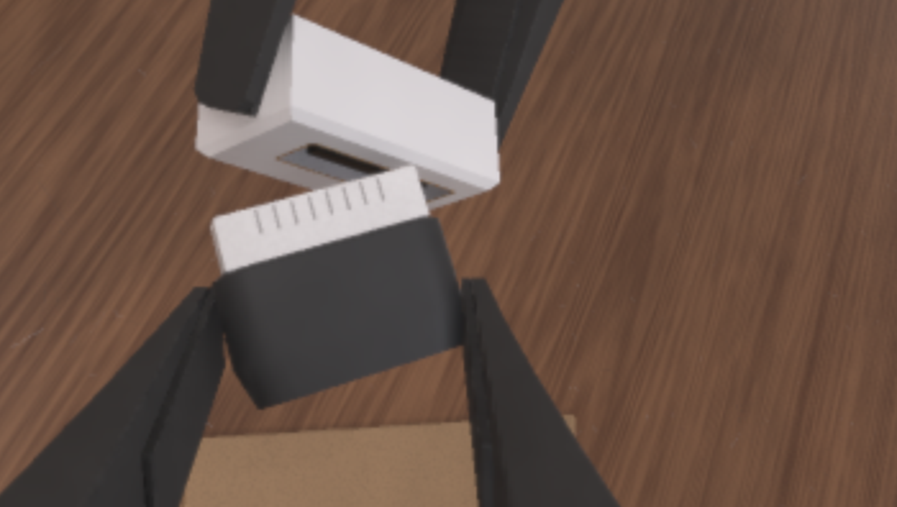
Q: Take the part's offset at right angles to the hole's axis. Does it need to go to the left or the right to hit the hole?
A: right
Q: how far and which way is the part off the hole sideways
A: 8.7 mm left
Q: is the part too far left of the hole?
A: yes
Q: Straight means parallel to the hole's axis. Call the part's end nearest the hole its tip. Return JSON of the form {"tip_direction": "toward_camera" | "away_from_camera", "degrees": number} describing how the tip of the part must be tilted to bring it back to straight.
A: {"tip_direction": "away_from_camera", "degrees": 12}
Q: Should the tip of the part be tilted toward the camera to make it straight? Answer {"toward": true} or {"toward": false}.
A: {"toward": false}
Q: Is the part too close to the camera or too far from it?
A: Too close
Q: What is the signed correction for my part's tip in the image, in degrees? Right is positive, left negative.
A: 16°
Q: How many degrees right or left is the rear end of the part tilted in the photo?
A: 16° right.
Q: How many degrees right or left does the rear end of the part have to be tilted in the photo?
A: 16° left.
